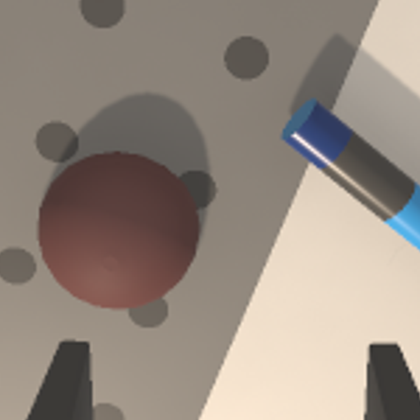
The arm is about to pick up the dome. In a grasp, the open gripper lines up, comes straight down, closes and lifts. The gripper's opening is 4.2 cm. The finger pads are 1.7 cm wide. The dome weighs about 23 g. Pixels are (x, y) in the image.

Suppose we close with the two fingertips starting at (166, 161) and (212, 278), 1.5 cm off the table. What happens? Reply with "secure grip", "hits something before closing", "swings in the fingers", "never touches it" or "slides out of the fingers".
slides out of the fingers
